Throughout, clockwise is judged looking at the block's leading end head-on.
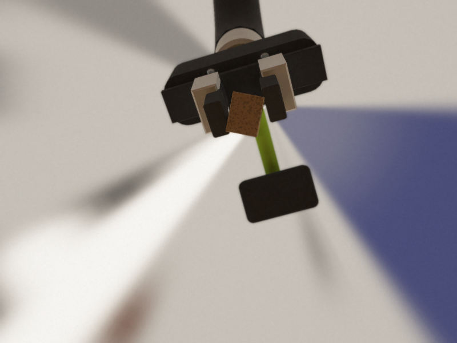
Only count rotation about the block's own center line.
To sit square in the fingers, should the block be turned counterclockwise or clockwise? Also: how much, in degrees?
counterclockwise, 26°
